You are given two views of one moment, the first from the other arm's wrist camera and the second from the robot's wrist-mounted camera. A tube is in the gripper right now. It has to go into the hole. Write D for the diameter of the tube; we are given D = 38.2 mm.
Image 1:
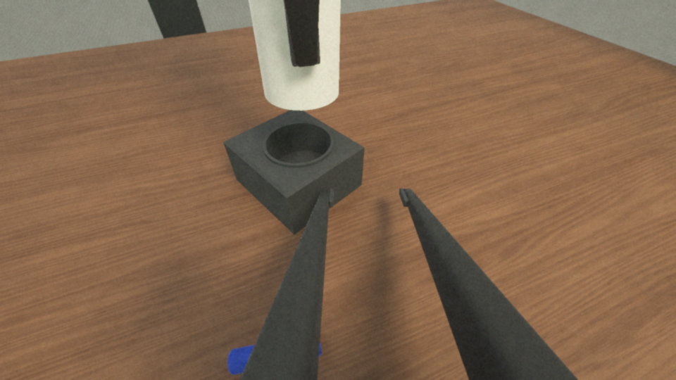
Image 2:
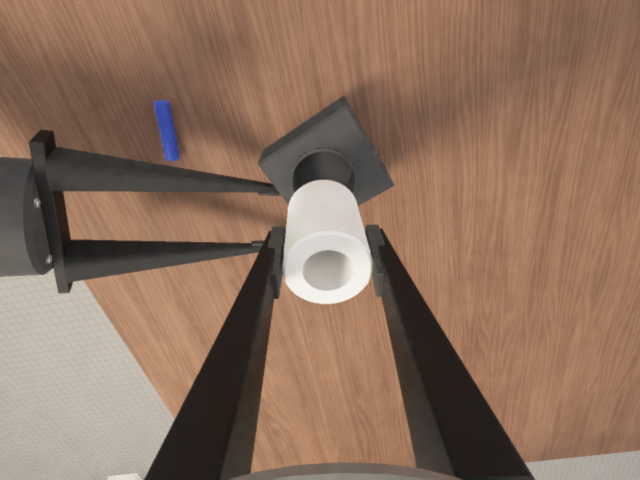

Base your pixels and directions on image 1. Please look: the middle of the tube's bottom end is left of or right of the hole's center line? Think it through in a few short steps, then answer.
Leading end at [302, 91], hole at [298, 141]
Gap along the axis ≈ 32.1 mm
Pushed straight in, it lands at [307, 141]
Its miss has a component of 8.6 px right
Scale that way ≈ 1.68 px/mm
Offset = 8.6 / 1.68 = 5.1 mm
Final answer: right
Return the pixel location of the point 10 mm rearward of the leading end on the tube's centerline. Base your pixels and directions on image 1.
[300, 72]
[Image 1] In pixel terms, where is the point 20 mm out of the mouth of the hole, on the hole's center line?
[294, 112]
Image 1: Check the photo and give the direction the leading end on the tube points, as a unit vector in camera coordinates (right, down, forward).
[-0.02, 0.71, 0.70]
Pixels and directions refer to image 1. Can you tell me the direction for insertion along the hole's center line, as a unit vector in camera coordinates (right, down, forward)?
[0.01, 0.69, 0.73]
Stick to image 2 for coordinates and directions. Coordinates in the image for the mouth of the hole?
[323, 182]
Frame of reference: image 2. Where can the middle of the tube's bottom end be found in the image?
[323, 212]
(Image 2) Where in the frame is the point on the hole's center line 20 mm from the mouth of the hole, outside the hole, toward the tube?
[324, 195]
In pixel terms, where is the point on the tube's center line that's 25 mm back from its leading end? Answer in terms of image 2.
[325, 236]
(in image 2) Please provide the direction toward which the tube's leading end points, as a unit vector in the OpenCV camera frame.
[-0.03, -0.52, 0.85]
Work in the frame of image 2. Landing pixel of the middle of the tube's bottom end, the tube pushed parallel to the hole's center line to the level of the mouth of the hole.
[322, 189]
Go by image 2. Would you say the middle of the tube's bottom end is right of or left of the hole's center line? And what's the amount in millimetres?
left, 1.0 mm
